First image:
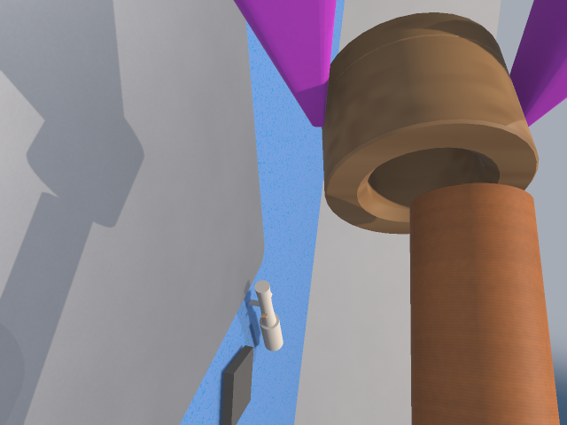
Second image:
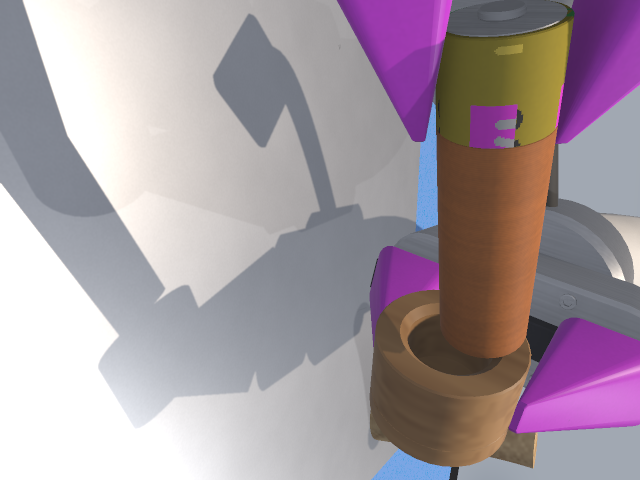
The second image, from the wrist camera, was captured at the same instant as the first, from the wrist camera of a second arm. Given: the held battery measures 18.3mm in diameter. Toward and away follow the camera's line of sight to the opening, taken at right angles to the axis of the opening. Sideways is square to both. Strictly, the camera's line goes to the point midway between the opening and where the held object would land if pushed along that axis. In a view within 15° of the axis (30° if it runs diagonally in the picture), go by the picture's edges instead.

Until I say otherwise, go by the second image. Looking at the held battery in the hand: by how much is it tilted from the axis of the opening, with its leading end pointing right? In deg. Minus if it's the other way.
7

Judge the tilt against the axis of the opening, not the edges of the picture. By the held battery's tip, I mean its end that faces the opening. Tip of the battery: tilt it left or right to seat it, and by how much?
Left by 7°

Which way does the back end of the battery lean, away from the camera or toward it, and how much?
Toward the camera, 9 degrees.

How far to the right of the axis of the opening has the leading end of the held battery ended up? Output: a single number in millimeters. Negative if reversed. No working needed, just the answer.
6.0

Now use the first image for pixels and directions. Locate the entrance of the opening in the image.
(425, 190)

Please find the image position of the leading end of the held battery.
(468, 204)

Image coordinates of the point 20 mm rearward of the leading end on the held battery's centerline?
(475, 331)

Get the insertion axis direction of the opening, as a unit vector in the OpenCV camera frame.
[0.01, -0.87, 0.49]

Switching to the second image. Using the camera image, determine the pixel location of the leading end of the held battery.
(482, 325)

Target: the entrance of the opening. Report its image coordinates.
(451, 336)

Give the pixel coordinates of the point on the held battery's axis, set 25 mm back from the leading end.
(487, 238)

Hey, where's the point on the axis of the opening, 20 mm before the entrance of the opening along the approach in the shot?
(465, 265)

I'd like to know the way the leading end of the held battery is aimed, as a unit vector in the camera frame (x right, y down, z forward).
[0.17, 0.78, 0.61]

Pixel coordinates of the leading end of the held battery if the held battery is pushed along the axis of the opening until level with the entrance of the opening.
(478, 340)

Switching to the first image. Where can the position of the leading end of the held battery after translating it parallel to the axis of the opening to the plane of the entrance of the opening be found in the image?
(463, 181)

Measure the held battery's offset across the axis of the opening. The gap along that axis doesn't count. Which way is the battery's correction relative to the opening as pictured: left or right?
Left
